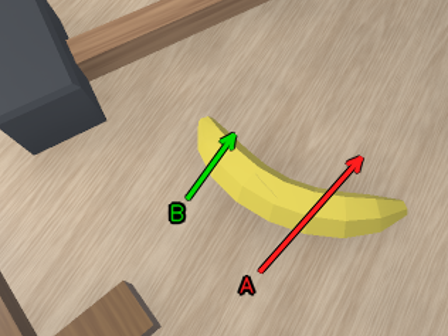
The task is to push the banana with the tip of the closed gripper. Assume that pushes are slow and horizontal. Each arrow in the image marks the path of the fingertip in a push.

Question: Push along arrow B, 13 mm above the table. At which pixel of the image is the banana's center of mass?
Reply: (284, 189)

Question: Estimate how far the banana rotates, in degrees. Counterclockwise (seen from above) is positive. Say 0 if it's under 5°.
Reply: -27
